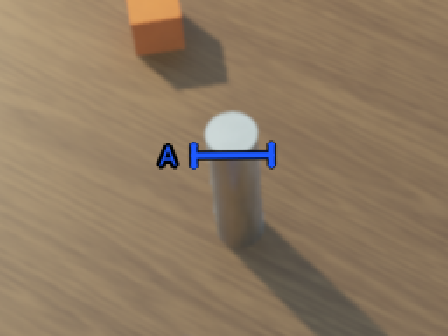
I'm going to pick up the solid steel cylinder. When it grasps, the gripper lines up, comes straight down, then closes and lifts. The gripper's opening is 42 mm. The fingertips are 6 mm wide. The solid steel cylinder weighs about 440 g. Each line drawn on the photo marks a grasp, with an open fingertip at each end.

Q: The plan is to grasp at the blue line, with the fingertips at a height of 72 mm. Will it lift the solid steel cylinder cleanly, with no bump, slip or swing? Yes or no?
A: Yes
